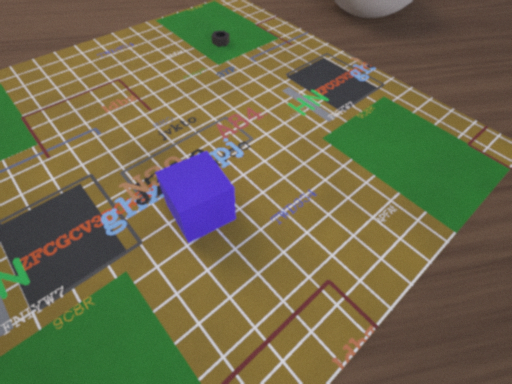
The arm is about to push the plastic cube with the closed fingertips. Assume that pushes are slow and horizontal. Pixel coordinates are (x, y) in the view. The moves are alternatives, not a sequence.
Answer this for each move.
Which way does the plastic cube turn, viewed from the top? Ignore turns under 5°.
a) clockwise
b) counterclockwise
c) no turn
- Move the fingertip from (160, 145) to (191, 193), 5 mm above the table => c
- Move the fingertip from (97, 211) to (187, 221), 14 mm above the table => b
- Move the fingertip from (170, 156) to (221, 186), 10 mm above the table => a
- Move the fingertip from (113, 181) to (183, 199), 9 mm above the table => c
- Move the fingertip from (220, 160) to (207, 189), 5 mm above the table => c
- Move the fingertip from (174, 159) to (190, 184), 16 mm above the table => c
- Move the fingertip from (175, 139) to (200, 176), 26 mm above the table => a
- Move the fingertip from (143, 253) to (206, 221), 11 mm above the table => b
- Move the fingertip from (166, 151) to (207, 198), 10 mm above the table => a
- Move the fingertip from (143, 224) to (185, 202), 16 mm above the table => c
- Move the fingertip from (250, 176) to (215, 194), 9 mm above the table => c
